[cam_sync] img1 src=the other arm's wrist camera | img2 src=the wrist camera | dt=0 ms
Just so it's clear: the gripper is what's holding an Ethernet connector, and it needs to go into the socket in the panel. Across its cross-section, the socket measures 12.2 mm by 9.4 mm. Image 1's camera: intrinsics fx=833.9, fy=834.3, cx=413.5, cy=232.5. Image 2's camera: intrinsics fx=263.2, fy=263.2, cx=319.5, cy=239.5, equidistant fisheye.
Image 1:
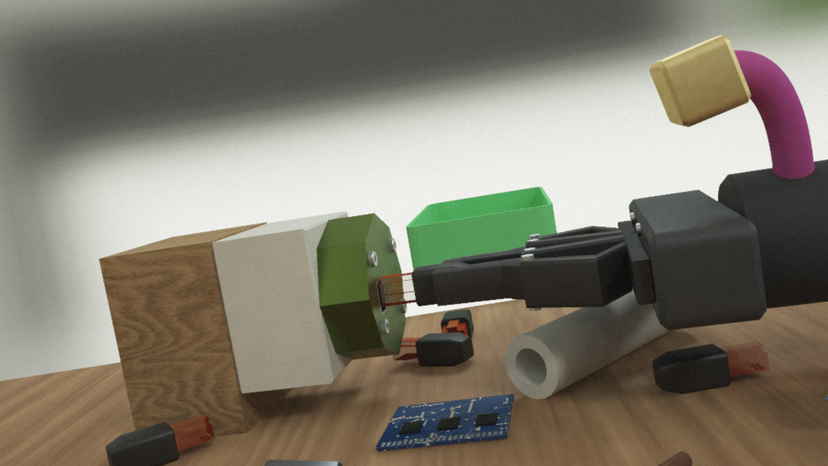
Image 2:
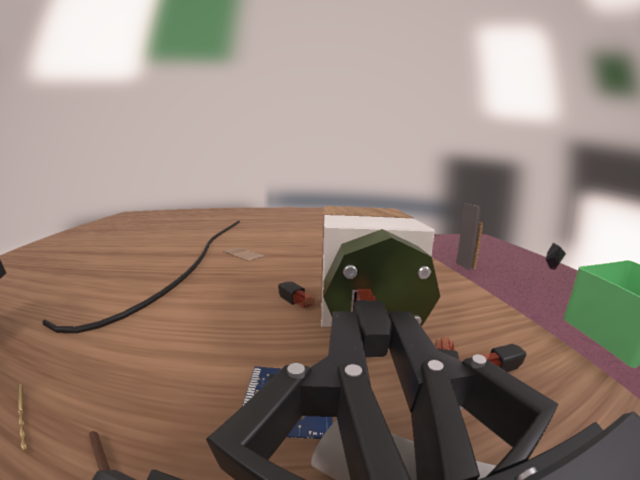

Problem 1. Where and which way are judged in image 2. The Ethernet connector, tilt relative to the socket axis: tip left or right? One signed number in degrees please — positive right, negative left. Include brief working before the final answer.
Tip at (363, 299)
30 mm back along its center line: (372, 333)
If it were straight, that would be at (372, 333)
The difference has a component of 0.0 px left
At about 2.53 px/mm, that's 0.0 / 2.53 = 0.0 mm
Its tail end leans asin(0.0 / 30) = 0° that way
=> 0
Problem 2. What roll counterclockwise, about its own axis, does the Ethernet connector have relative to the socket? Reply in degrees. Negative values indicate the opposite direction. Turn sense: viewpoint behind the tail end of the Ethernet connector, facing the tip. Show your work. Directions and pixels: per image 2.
Across its tip, its midline runs from (354, 299) to (371, 299)
Matched to the socket, that would run from (354, 299) to (371, 299)
So it's rolled about 0°
=> 0
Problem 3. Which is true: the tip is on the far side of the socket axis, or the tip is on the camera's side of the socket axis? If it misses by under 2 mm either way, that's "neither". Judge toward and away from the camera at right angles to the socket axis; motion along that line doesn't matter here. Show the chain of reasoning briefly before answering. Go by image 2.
Image 2: tip at (363, 299), socket at (360, 302)
Image 1: tip at (381, 291), socket at (381, 296)
Let g be the gap along the axis, d the offset away from image 2's camera, and s the offset to the right in image 2
s ≈ 1.6 mm
In image 2 it looks -1.2 mm out along the axis: 0.48 g + 0.88 d - 0.01 s = -1.2
In image 1 it looks 0.3 mm out along the axis: 0.97 g + 0.13 d + 0.23 s = 0.3
Solving: g = 0.1 mm, d = -1.4 mm
=> neither
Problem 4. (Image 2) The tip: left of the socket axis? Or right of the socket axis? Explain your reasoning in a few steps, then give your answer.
Tip at (363, 299), socket at (360, 302)
Gap along the axis ≈ 0.2 mm
Pushed straight in, it lands at (363, 299)
Its miss has a component of 3.2 px right
Scale that way ≈ 2.01 px/mm
Offset = 3.2 / 2.01 = 1.6 mm
=> Right
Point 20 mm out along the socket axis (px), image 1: (428, 290)
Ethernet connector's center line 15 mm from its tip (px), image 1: (416, 286)
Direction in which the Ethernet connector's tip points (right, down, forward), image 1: [-0.97, 0.14, 0.21]
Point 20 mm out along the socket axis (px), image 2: (366, 323)
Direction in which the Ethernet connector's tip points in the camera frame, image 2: [0.02, -0.24, 0.97]
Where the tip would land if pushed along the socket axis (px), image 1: (381, 291)
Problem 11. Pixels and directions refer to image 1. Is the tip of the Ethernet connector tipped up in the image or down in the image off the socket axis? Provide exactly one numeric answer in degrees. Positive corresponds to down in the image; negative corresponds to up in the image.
0
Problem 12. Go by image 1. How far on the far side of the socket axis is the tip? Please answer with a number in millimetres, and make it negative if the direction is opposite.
0.8
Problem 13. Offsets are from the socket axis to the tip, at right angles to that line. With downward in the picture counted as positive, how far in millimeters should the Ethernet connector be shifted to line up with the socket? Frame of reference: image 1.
+2.0 mm
